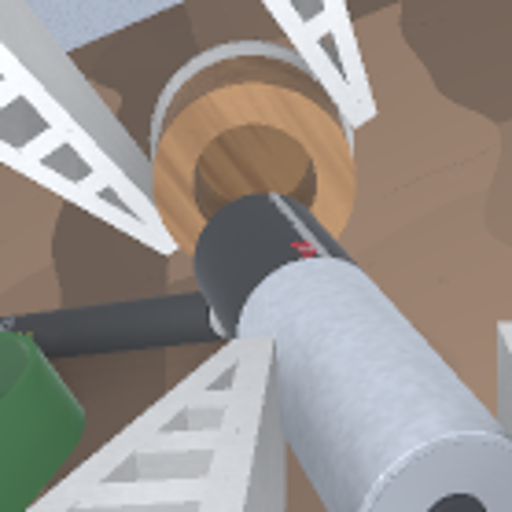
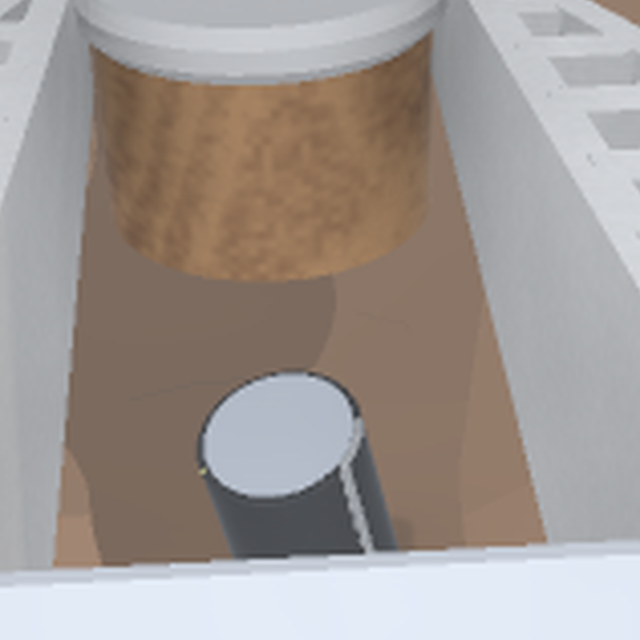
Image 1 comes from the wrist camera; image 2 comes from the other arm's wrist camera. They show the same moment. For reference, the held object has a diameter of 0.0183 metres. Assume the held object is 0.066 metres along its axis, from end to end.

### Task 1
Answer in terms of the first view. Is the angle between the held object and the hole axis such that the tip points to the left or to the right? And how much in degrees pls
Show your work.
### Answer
Tip at (259, 256)
50 mm back along its center line: (391, 439)
If it were straight, that would be at (270, 447)
The difference has a component of 122.1 px to the right
At about 10.06 px/mm, that's 122.1 / 10.06 = 12.1 mm
Its back end leans asin(12.1 / 50) = 14° that way, so its tip points to the left
=> 14 deg left
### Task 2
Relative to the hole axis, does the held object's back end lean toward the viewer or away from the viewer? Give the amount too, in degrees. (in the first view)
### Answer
1 deg away
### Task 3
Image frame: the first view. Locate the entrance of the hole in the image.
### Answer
(255, 184)
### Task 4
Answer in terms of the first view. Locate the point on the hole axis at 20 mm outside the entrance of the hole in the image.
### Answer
(257, 230)
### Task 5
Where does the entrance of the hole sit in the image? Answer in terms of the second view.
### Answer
(269, 194)
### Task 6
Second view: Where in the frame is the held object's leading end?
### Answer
(277, 432)
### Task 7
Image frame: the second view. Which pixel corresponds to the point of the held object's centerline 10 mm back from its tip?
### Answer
(298, 495)
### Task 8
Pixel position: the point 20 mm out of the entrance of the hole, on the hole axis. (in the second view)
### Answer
(276, 364)
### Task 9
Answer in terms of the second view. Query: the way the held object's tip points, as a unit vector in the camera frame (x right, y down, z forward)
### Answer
[-0.24, -0.85, -0.46]
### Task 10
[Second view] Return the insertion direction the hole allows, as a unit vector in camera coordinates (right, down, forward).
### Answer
[-0.05, -0.94, -0.34]
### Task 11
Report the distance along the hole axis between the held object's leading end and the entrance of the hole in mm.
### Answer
28.8 mm
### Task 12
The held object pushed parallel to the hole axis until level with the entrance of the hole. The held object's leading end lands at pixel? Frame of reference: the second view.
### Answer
(266, 193)
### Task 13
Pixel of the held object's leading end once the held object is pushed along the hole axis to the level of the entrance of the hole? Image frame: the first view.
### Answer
(255, 187)
